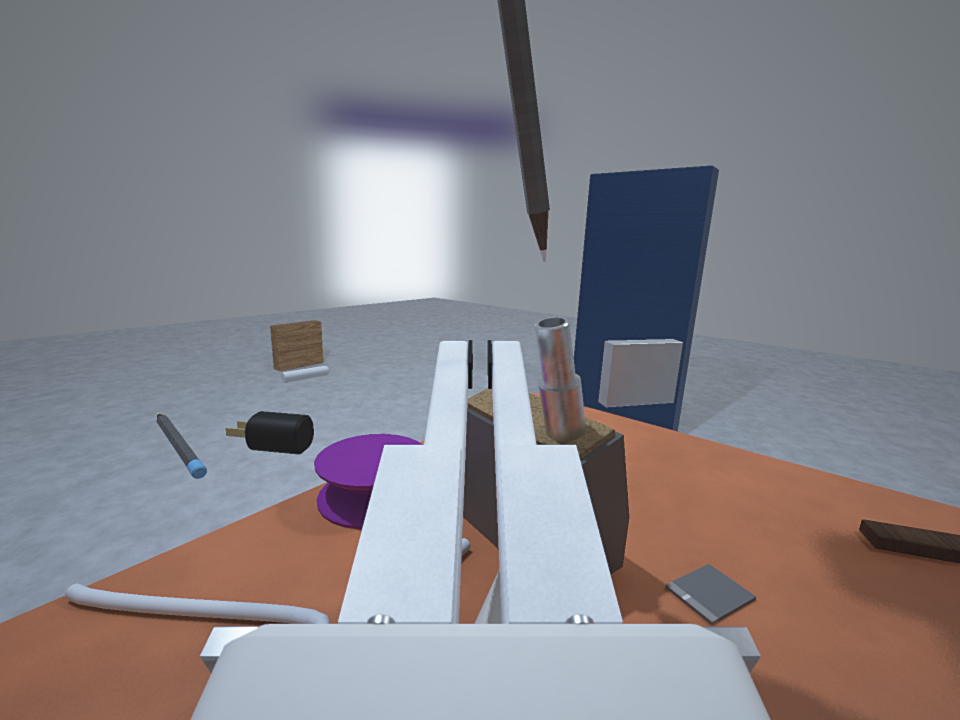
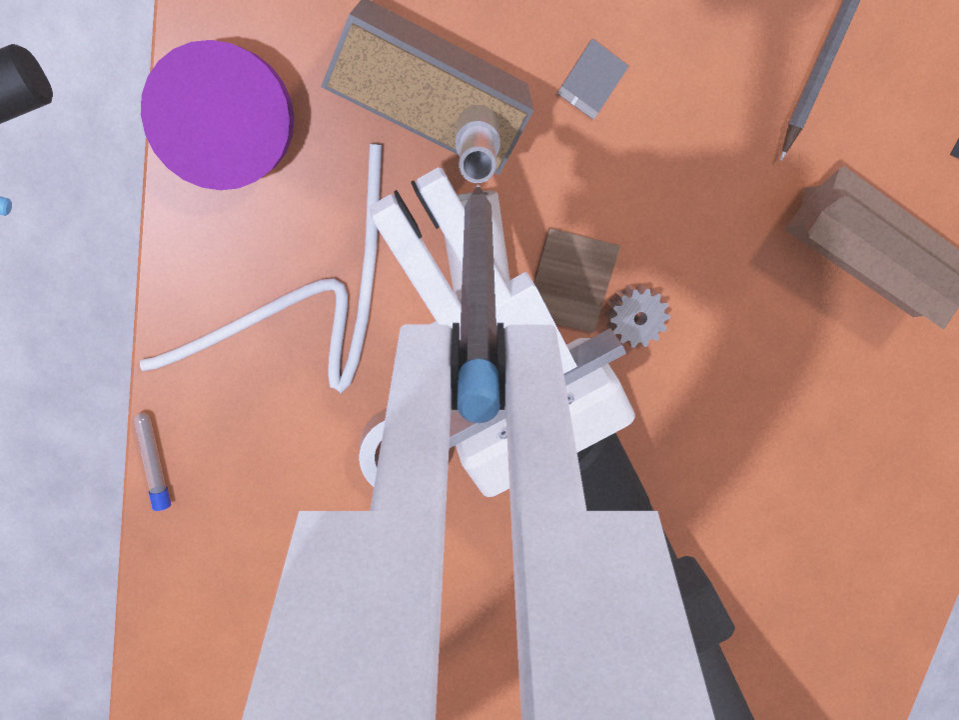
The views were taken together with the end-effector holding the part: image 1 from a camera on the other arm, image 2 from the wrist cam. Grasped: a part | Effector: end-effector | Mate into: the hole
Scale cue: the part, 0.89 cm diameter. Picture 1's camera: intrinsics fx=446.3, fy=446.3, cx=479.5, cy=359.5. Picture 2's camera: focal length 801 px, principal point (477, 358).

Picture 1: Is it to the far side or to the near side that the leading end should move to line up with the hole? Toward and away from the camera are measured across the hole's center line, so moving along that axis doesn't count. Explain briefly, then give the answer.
Picture 1: leading end at (544, 261), hole at (551, 322)
Picture 2: leading end at (478, 185), hole at (477, 165)
Let g be the gap along the axis, d the offset away from picture 1's camera, and s the offset to the right in picture 1
s ≈ 0.4 mm
In picture 1 it looks 23.6 mm out along the axis: 0.94 g + 0.35 d = 23.6
In picture 2 it looks 7.0 mm out along the axis: 0.31 g - 0.89 d - 0.34 s = 7.0
Solving: g = 24.9 mm, d = 0.6 mm
So: near side
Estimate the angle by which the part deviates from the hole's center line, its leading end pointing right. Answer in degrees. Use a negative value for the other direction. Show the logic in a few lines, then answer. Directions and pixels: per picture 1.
Leading end at (544, 261)
50 mm back along its center line: (526, 117)
If it were straight, that would be at (526, 117)
The difference has a component of 0.1 px right
At about 2.97 px/mm, that's 0.1 / 2.97 = 0.0 mm
Its tail end leans asin(0.0 / 50) = 0° that way
So: 0
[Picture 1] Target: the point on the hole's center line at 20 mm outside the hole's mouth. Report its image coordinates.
(545, 274)
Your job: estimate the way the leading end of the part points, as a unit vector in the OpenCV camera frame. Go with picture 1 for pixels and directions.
[0.19, 0.90, 0.40]
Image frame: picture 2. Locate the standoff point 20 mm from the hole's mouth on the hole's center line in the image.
(477, 183)
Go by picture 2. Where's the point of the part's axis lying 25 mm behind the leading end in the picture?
(478, 212)
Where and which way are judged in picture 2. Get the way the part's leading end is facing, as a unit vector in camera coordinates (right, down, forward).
[0.00, -0.53, 0.85]
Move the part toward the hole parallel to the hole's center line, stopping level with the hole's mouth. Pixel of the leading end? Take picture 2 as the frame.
(478, 163)
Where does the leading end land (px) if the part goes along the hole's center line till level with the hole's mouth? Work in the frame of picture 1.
(552, 321)
